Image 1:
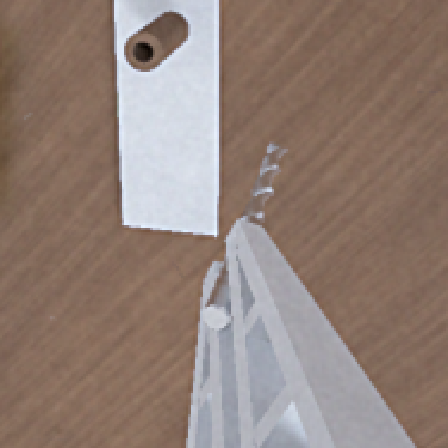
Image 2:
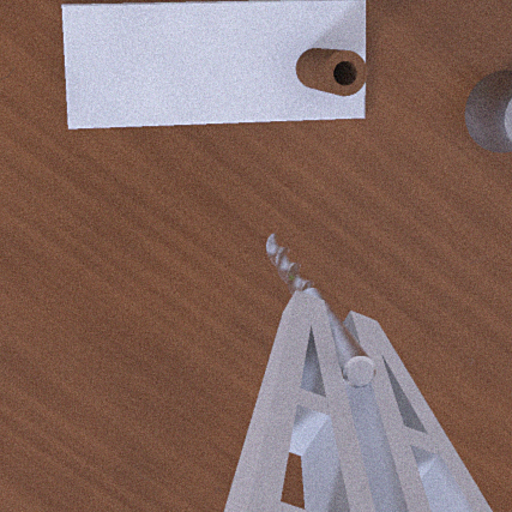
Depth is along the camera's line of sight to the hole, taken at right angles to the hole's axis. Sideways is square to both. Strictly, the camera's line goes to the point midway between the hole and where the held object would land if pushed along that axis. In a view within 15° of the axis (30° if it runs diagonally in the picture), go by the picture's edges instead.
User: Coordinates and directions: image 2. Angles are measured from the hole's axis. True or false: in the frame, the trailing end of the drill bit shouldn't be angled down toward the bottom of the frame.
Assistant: True
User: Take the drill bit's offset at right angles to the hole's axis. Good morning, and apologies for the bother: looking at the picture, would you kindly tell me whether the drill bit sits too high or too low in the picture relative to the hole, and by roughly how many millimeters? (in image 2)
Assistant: Too low, by 39.9 mm
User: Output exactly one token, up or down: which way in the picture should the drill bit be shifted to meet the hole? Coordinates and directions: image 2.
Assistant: up
